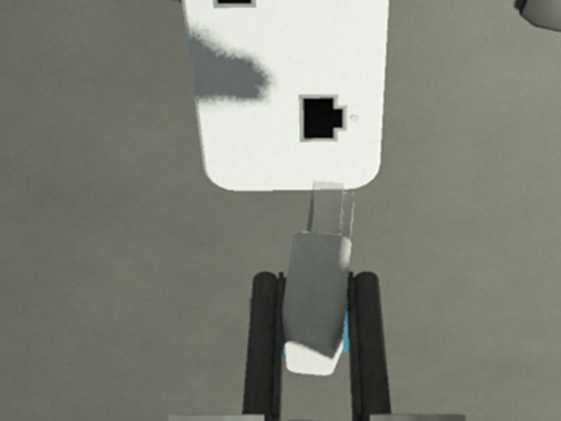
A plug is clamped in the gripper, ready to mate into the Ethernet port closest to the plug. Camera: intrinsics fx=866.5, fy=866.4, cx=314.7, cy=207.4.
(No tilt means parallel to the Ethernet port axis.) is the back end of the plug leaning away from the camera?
yes
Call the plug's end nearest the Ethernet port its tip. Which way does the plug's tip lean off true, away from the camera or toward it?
Toward
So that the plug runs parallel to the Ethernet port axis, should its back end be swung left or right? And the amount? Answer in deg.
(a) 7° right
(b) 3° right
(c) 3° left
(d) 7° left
a
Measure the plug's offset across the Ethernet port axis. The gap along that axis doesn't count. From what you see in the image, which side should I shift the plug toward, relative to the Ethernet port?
The left
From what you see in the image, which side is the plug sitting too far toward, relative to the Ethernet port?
The right
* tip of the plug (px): (328, 197)
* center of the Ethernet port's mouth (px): (318, 118)
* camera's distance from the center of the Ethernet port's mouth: 21.0 cm
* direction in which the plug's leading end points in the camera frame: [0.10, -0.81, 0.58]
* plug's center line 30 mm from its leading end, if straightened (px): (332, 302)
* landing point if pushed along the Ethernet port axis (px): (326, 119)
